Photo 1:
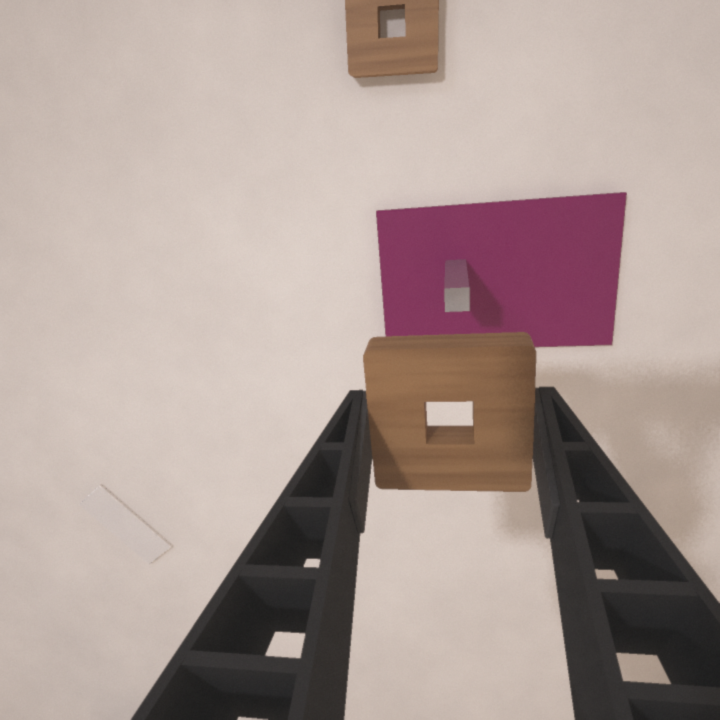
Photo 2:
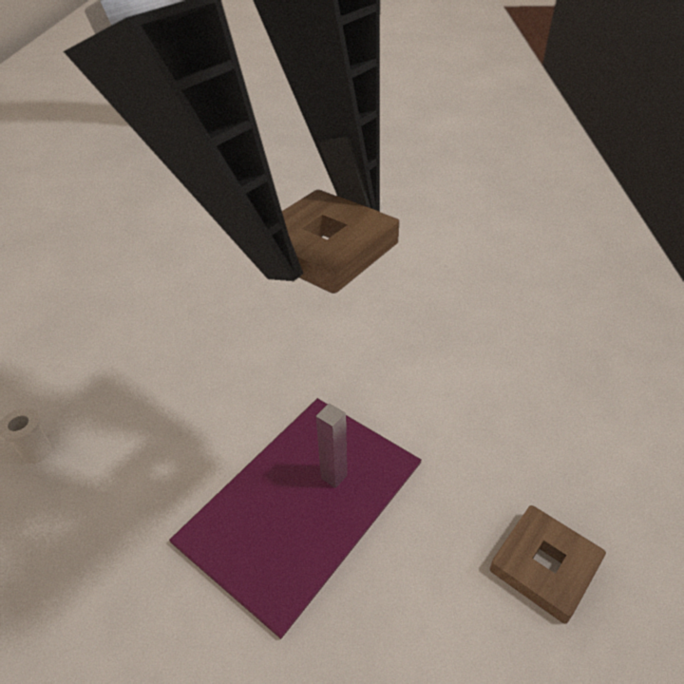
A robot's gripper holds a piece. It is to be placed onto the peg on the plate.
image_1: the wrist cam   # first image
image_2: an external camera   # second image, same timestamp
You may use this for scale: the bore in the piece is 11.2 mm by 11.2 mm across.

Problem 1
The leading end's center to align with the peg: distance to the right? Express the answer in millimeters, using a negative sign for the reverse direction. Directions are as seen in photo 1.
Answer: 3

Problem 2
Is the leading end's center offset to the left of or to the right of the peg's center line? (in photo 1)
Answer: left

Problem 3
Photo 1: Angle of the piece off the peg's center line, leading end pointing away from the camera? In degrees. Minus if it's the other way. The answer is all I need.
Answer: 0

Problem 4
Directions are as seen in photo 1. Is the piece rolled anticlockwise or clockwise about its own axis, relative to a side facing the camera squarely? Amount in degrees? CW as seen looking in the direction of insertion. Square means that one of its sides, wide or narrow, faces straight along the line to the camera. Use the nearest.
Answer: 2° anticlockwise

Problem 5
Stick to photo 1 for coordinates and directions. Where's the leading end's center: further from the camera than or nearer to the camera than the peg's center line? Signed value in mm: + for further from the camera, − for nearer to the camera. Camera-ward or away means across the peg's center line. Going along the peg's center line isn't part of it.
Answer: 1

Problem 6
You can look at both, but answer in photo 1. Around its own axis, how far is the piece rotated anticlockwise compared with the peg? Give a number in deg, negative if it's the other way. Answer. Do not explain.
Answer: 0

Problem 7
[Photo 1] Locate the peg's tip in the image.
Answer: (457,299)

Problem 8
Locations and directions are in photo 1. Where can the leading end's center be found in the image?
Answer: (449,405)

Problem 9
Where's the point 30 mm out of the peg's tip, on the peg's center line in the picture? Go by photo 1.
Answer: (458,324)

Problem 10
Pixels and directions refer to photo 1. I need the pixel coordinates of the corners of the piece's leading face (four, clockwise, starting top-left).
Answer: (367,336), (531,331), (526,470), (379,469)

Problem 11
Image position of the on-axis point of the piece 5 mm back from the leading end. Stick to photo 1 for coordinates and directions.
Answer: (449,415)

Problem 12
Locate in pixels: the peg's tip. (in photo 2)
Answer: (330,414)

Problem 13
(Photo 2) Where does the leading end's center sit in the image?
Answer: (325,248)

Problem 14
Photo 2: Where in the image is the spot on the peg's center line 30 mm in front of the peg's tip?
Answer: (328,368)

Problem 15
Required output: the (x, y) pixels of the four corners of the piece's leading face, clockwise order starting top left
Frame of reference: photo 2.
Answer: (249,255), (318,209), (400,241), (334,295)

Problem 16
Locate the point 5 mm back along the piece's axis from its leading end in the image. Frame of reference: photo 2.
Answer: (325,236)

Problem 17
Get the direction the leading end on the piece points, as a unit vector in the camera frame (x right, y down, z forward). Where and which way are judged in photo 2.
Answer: [0.02, 0.72, 0.69]

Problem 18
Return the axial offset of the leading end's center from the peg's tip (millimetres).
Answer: 87

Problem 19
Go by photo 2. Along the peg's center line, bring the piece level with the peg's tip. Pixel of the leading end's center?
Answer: (333,409)

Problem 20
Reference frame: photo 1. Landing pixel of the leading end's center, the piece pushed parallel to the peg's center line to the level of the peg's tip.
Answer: (449,302)

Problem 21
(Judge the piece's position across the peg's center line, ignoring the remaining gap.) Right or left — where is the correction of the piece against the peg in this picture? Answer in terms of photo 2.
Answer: Left

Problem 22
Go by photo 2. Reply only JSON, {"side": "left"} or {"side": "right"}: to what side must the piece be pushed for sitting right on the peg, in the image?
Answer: {"side": "left"}
